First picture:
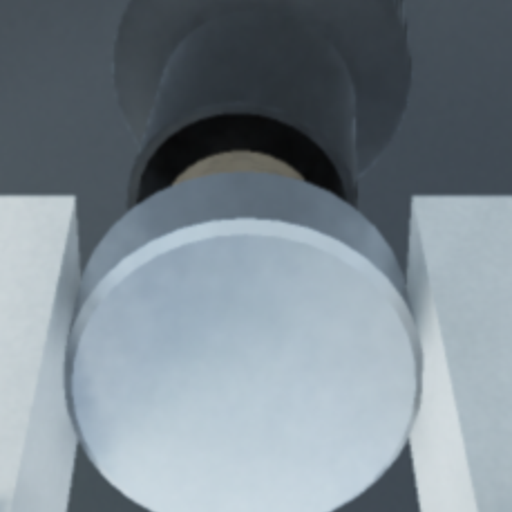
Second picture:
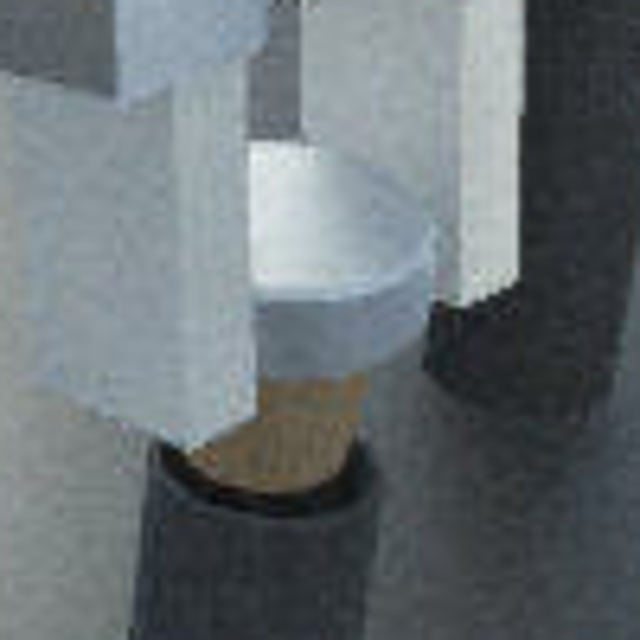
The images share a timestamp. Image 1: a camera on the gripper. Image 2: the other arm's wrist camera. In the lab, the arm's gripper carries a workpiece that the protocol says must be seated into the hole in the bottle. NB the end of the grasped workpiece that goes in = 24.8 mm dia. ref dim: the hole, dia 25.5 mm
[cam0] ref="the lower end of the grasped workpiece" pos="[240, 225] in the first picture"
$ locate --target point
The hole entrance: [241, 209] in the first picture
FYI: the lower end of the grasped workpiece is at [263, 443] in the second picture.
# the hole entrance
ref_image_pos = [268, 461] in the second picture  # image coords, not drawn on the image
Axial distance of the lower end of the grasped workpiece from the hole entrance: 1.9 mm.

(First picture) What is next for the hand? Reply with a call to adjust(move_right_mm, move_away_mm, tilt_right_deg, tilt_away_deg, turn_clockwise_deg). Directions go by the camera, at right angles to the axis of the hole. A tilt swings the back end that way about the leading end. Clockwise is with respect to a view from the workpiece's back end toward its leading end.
adjust(-0.1, -1.0, -5, 2, 0)
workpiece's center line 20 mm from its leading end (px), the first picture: [242, 322]
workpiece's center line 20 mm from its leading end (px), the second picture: [275, 295]
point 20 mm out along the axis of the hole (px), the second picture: [287, 308]
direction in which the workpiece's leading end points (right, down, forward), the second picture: [-0.06, 0.85, 0.52]
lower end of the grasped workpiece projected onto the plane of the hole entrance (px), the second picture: [262, 457]
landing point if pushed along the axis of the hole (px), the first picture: [241, 217]
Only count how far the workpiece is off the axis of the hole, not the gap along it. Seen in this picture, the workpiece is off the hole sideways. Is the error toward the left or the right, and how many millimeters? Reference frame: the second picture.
Toward the left, 0.8 mm
